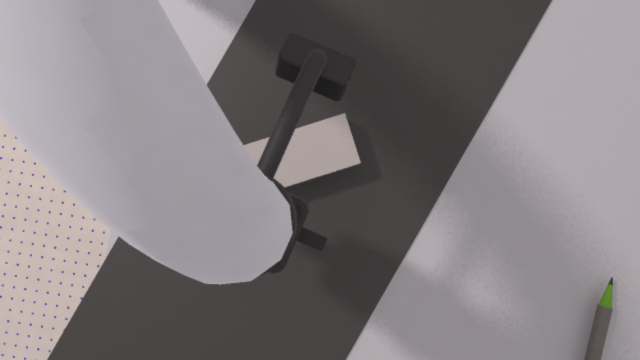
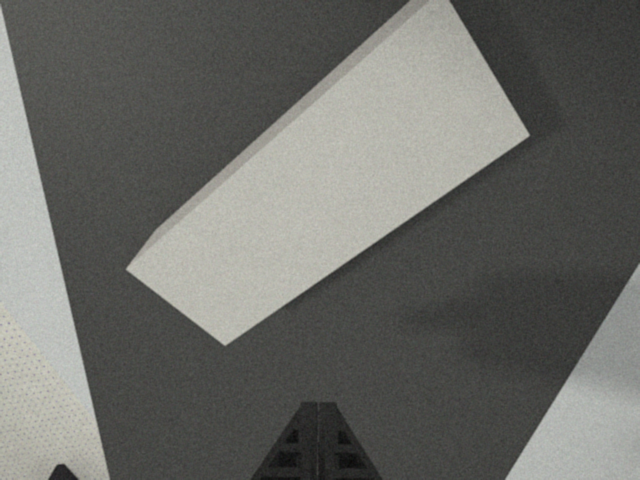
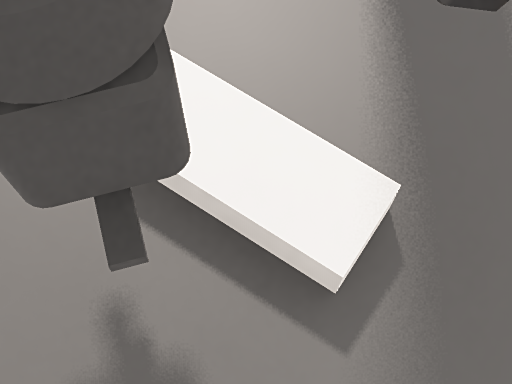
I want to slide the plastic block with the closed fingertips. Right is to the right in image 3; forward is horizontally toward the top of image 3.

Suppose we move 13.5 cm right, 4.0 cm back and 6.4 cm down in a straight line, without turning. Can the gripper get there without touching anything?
No
